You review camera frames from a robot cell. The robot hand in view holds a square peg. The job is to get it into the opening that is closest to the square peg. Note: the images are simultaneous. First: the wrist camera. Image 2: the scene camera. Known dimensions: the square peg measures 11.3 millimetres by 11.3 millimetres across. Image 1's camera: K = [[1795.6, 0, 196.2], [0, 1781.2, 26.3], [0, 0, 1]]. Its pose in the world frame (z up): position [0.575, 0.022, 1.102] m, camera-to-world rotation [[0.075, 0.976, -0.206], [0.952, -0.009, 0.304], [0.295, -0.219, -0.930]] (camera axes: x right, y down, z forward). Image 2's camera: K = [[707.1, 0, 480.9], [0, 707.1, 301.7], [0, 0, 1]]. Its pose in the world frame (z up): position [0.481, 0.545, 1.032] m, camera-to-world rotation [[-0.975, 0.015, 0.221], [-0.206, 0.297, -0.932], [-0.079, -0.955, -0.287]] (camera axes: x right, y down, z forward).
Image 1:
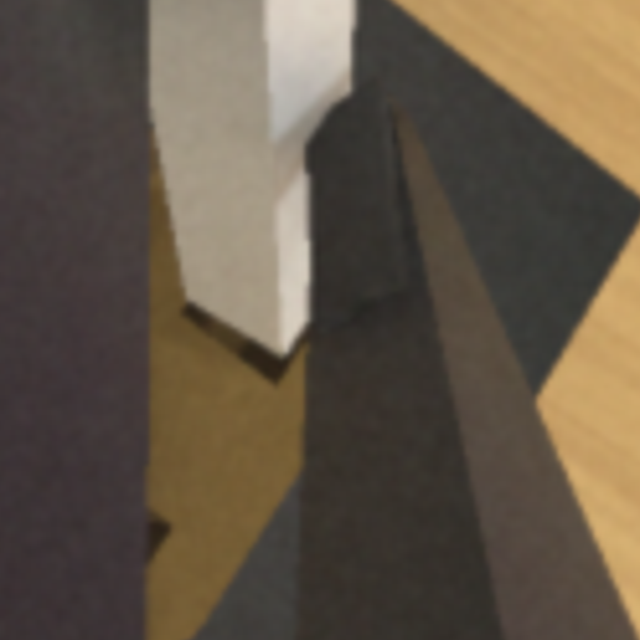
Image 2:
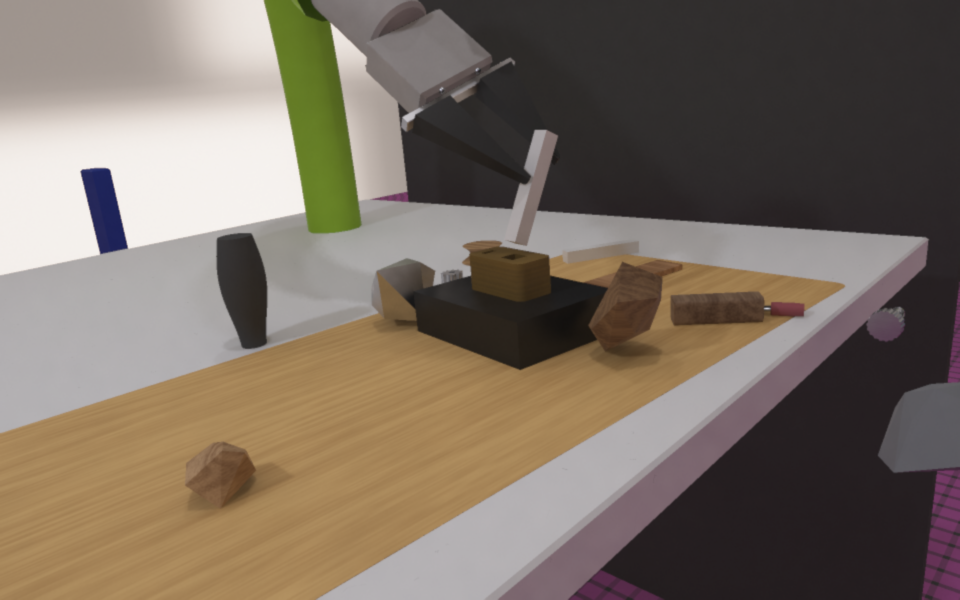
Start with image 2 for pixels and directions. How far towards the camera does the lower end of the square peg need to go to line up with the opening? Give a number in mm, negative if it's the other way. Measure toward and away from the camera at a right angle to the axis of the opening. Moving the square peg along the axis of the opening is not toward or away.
2.4
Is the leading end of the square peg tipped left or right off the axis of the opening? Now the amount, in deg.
Left, 20°
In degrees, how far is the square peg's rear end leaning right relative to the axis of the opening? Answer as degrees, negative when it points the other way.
20
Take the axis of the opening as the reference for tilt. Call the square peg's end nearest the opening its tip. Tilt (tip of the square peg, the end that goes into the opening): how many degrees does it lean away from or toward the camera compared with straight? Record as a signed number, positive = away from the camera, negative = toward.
-16°
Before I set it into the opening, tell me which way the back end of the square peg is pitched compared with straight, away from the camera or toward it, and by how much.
Away from the camera by 16°
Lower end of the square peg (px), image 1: (265,281)
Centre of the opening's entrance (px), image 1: (261,300)
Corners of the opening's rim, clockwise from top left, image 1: (246,214), (341,287), (276,387), (179,313)
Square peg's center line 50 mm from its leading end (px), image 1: (248,54)
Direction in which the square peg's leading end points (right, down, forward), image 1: [0.06, 0.47, 0.88]
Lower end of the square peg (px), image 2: (515,242)
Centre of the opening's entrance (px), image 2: (513,256)
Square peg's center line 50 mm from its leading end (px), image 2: (535,171)
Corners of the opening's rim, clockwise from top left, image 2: (500,257), (514,253), (527,256), (512,260)
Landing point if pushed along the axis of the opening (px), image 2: (516,255)
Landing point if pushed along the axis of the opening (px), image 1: (236,288)
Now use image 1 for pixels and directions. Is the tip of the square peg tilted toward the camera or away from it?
away
